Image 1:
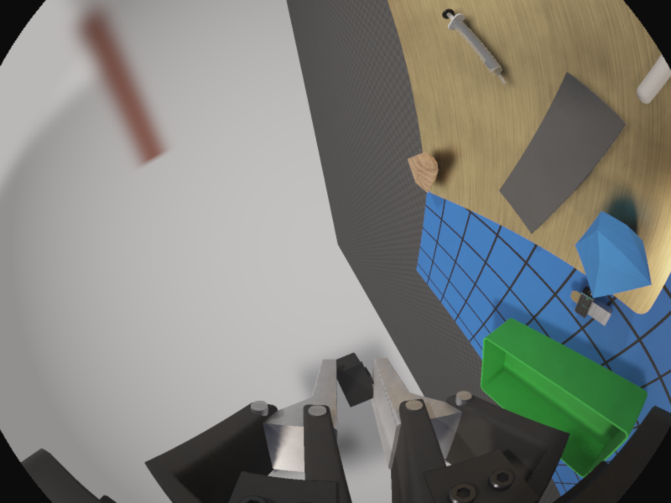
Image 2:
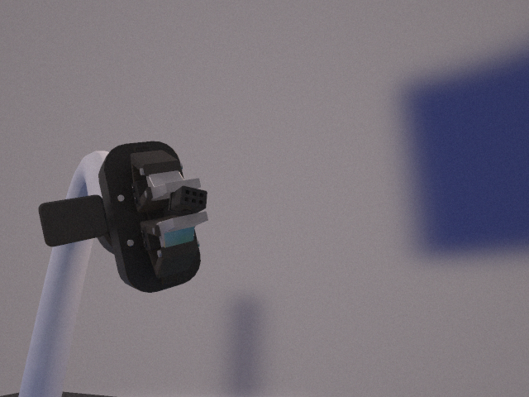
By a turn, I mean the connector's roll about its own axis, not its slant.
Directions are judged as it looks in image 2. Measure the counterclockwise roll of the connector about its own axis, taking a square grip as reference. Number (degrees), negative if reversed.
-21.5
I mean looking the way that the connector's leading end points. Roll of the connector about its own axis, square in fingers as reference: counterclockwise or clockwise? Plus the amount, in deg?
21.5° counterclockwise
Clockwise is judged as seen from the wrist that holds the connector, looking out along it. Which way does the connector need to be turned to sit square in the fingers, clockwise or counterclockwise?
Clockwise
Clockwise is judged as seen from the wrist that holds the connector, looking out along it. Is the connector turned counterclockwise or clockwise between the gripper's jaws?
Counterclockwise
